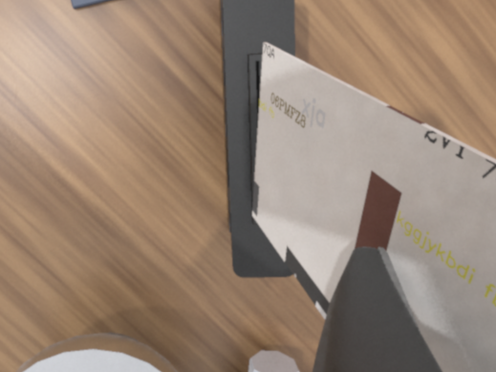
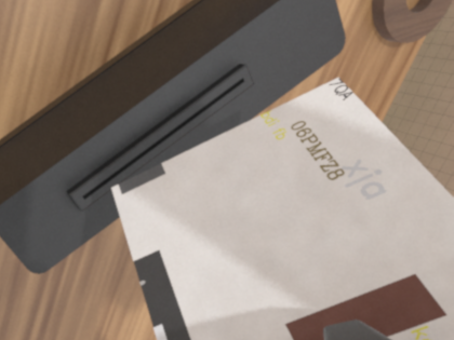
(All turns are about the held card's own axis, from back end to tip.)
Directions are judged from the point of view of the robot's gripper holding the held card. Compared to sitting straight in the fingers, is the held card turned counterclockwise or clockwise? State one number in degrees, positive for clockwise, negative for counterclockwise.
-5.4
